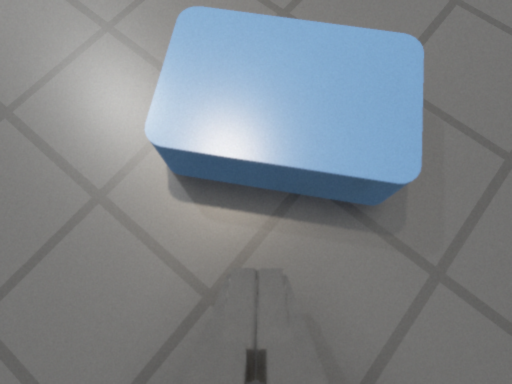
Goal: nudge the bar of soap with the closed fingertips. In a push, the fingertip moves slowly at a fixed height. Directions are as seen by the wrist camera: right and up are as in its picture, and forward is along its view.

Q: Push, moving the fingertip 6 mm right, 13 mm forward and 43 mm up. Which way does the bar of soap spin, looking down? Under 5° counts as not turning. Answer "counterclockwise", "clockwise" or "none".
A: none

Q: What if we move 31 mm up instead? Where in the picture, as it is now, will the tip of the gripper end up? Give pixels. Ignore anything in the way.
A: (257, 179)

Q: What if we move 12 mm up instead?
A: (257, 241)

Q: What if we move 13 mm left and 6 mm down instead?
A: (214, 302)

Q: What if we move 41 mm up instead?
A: (257, 145)
